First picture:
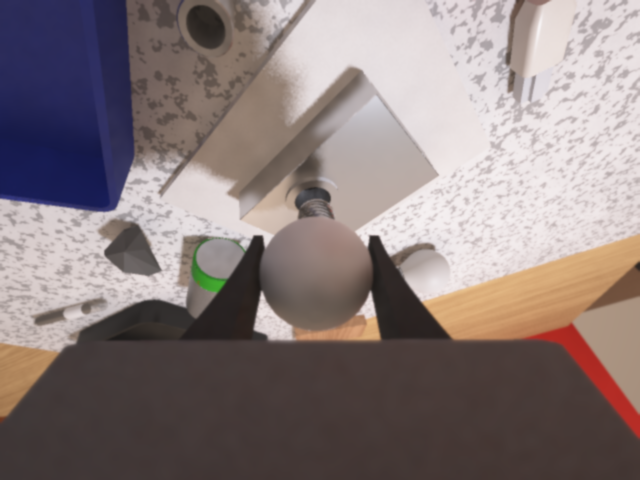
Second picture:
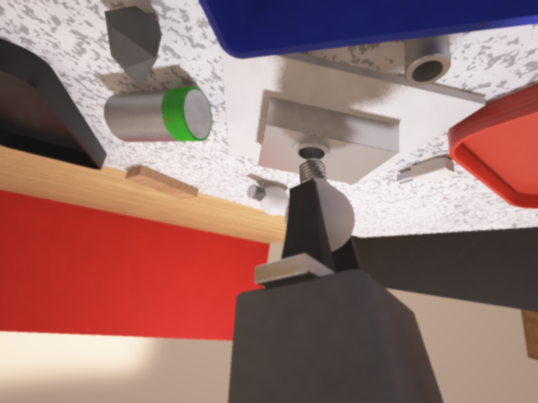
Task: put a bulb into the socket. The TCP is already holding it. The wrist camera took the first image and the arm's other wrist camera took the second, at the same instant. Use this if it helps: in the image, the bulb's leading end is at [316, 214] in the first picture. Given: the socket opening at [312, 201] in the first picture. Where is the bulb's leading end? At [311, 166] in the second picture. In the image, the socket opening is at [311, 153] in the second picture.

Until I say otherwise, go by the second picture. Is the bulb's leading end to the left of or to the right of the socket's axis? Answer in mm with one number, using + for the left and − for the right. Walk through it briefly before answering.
Leading end at [311, 166], socket at [311, 153]
Gap along the axis ≈ 9.7 mm
Pushed straight in, it lands at [312, 153]
Its miss has a component of 1.3 px to the right
Scale that way ≈ 1.54 px/mm
Offset = 1.3 / 1.54 = 0.8 mm
So: -0.8
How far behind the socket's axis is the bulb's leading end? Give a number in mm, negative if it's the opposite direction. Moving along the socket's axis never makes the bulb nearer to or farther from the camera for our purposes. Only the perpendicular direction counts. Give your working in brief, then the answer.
The second picture: leading end at [311, 166], socket at [311, 153]
The first picture: leading end at [316, 214], socket at [312, 201]
Let g be the gap along the axis, d the offset away from the second picture's camera, and s the offset to the right in the second picture
s ≈ 0.8 mm
In the second picture it looks 8.2 mm out along the axis: 0.87 g + 0.48 d = 8.2
In the first picture it looks 0.2 mm across the axis (right is positive): 0.76 d + 0.65 s = 0.2
Solving: g = 9.7 mm, d = -0.4 mm
So: -0.4
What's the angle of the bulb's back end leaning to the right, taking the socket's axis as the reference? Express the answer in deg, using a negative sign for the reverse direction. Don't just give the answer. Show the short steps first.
Leading end at [311, 166]
10 mm back along its center line: [312, 178]
If it were straight, that would be at [309, 181]
The difference has a component of 2.9 px to the right
At about 1.61 px/mm, that's 2.9 / 1.61 = 1.8 mm
Its back end leans asin(1.8 / 10) = 10° that way, so its leading end points to the left
So: 10
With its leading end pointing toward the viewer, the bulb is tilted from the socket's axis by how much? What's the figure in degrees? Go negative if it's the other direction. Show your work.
Leading end at [311, 166]
10 mm back along its center line: [312, 178]
If it were straight, that would be at [309, 181]
The difference has a component of 1.9 px toward the viewer
At about 0.62 px/mm, that's 1.9 / 0.62 = 3.1 mm
Its back end leans asin(3.1 / 10) = 18° that way, so its leading end points away from the viewer
So: -18
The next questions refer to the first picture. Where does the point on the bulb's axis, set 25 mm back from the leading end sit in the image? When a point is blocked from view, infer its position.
[316, 247]
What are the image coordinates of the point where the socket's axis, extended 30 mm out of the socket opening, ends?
[324, 252]
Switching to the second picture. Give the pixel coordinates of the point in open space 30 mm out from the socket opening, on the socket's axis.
[306, 196]
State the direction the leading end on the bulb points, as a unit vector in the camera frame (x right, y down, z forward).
[0.00, -0.81, 0.58]
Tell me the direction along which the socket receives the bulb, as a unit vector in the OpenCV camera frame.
[0.15, -0.95, 0.28]
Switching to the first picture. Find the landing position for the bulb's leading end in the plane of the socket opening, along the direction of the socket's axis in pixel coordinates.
[312, 199]
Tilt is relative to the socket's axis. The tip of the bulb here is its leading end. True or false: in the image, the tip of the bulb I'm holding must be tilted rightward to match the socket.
False
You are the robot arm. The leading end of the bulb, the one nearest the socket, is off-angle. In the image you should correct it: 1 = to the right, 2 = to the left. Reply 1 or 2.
2
